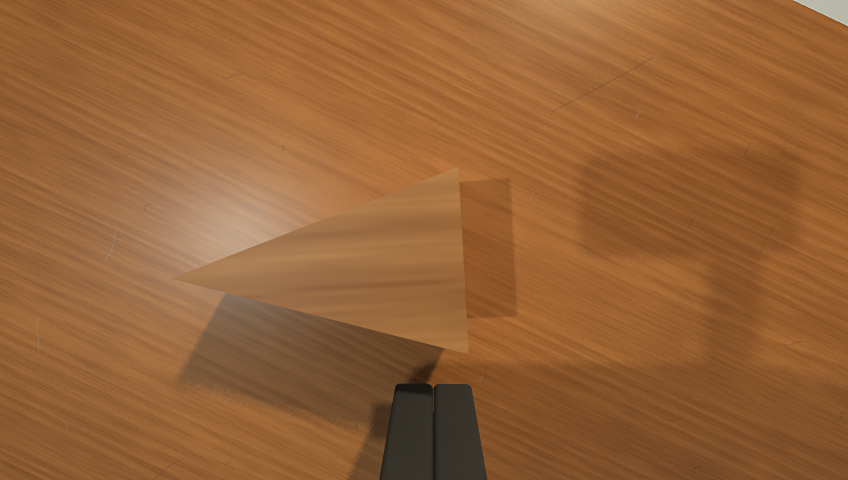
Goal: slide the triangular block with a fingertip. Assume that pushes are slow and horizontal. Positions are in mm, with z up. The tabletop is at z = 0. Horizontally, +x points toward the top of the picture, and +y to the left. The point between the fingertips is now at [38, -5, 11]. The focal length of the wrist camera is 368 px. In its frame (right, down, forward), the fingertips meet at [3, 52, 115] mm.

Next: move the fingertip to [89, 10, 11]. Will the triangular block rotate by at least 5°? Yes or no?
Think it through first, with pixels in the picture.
The push goes from [433, 405] to [385, 242].
In the picture, it goes mostly up.
The center of mass is at [375, 260].
The push's line passes right of the center of mass.
Pushing up, right of the center of mass, turns it counterclockwise.
Answer: Yes
